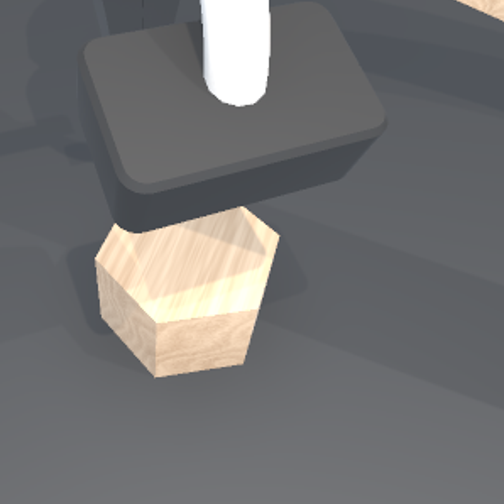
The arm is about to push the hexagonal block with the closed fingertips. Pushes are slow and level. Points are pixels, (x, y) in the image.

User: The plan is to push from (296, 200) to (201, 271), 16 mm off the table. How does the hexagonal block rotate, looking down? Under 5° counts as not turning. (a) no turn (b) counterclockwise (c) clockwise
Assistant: a
